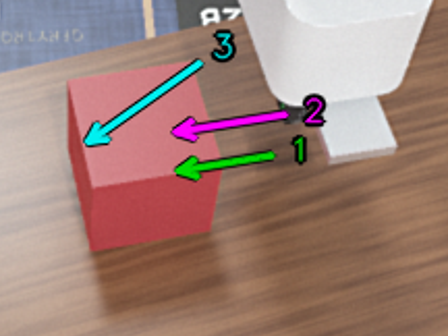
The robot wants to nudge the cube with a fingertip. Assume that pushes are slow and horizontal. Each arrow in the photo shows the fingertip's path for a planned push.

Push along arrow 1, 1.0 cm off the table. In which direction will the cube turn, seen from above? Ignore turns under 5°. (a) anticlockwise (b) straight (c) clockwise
b
